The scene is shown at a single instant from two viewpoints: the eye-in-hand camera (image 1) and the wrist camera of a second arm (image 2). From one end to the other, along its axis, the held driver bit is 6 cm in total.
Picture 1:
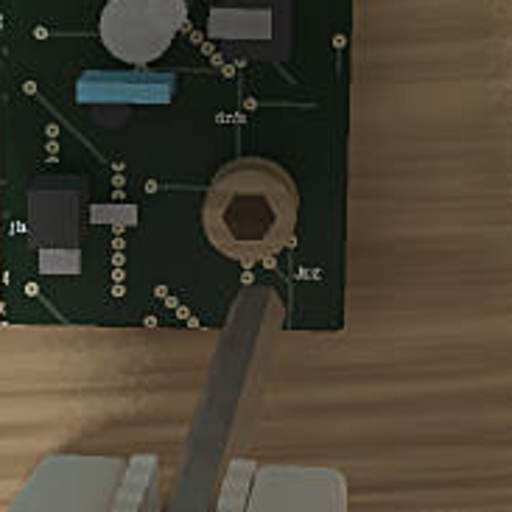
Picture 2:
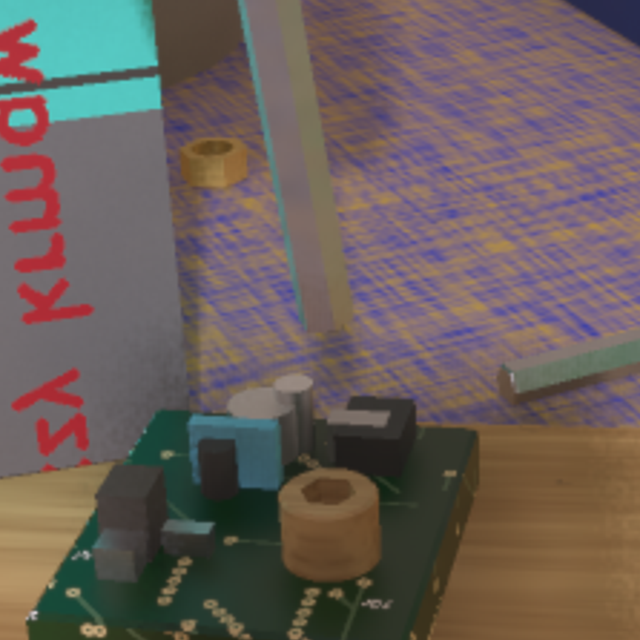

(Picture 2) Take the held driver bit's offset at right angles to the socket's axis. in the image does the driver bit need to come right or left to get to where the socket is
left
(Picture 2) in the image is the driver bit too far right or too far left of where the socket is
too far right
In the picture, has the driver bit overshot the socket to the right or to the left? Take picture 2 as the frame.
It has overshot to the right.
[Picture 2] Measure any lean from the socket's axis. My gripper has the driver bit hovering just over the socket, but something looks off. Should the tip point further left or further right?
Further left.
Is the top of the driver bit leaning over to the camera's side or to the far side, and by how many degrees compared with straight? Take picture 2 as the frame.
To the camera's side, 6 degrees.
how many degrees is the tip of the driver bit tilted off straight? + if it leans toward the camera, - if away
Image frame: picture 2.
-6°
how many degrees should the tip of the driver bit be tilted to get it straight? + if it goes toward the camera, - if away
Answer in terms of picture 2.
+6°
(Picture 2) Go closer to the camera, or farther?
Farther.
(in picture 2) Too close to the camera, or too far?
Too close.
